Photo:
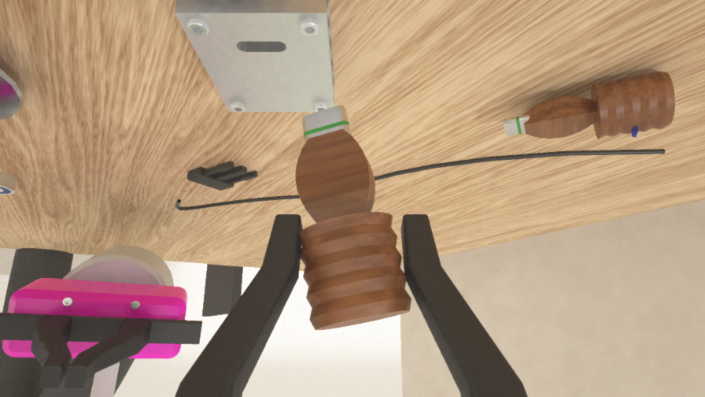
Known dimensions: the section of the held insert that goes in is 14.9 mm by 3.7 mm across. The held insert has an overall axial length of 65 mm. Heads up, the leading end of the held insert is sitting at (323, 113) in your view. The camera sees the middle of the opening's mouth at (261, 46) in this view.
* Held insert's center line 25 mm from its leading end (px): (336, 184)
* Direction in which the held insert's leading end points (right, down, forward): [-0.19, -0.92, 0.34]
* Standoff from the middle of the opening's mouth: 25.5 mm
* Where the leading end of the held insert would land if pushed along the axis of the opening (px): (324, 45)
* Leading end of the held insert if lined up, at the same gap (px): (256, 113)
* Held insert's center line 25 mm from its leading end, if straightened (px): (321, 186)
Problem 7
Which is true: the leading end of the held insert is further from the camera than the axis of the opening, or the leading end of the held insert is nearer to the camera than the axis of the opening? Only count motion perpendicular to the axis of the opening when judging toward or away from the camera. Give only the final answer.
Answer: Nearer
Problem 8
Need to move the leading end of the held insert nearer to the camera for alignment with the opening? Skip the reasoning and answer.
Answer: No
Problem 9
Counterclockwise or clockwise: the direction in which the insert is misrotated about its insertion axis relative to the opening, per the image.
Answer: counterclockwise
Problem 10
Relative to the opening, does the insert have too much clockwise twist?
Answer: No.
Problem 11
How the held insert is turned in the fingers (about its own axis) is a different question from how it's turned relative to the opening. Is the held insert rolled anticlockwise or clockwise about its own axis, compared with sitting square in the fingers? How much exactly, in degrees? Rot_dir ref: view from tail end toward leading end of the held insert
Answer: 13 deg anticlockwise
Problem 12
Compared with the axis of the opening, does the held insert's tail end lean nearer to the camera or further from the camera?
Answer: Nearer
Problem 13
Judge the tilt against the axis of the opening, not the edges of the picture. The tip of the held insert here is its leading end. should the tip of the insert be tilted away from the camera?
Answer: no
